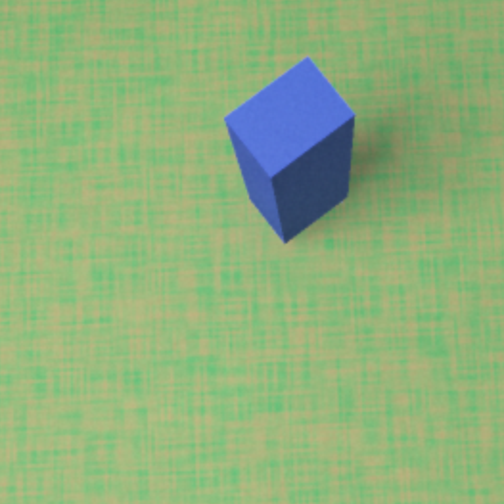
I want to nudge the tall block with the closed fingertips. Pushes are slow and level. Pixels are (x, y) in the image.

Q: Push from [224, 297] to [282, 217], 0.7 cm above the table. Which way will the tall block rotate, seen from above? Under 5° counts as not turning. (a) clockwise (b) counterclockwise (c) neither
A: c
